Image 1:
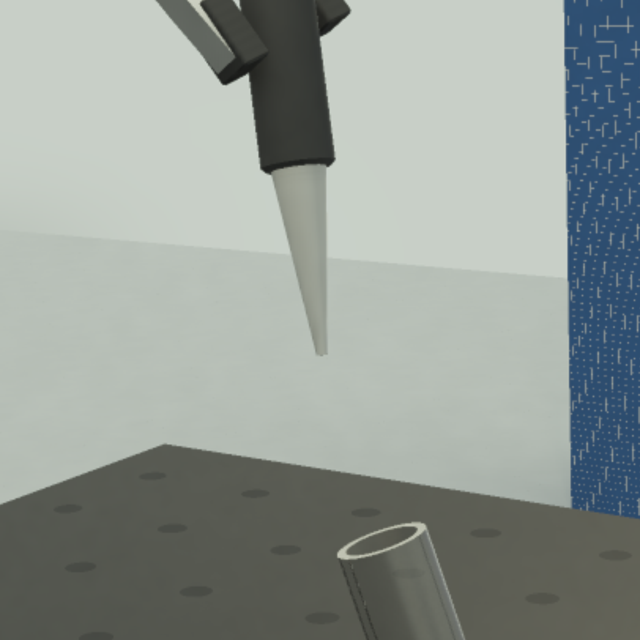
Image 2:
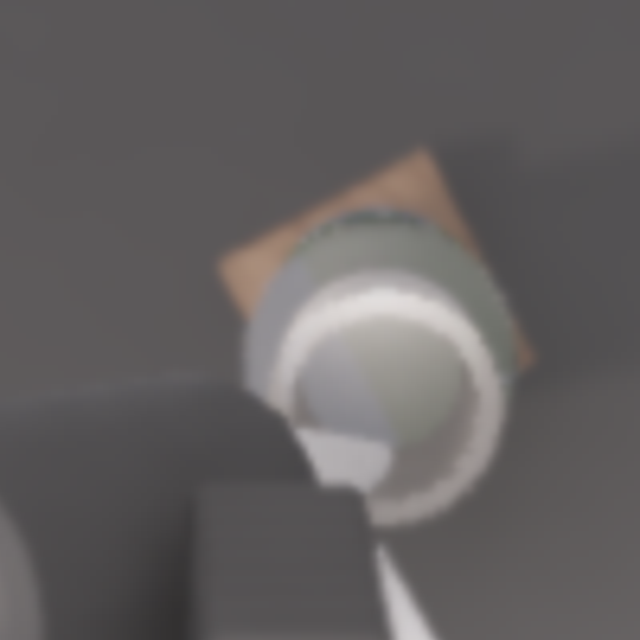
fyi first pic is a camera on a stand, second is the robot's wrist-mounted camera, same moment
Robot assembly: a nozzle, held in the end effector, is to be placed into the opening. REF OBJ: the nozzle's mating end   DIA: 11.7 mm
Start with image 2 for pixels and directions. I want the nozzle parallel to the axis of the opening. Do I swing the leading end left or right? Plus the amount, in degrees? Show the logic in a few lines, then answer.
Leading end at (375, 458)
50 mm back along its center line: (124, 538)
If it were straight, that would be at (380, 572)
The difference has a component of 257.6 px left
At about 19.71 px/mm, that's 257.6 / 19.71 = 13.1 mm
Its tail end leans asin(13.1 / 50) = 15° that way, so its leading end points right
So: 15 degrees left
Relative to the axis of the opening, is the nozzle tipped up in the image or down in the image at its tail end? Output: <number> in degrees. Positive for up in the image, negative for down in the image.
+1
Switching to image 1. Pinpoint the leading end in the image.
(322, 354)
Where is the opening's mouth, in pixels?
(381, 540)
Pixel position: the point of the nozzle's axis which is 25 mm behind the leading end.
(307, 236)
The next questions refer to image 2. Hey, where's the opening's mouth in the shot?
(384, 408)
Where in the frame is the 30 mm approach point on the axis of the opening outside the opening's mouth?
(387, 447)
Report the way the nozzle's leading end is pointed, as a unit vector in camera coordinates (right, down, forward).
[0.35, -0.12, 0.93]
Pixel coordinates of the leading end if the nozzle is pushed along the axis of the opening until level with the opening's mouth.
(373, 403)
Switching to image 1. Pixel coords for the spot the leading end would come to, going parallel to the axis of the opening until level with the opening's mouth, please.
(385, 538)
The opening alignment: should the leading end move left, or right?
left
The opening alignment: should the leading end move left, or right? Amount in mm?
1.0 mm left
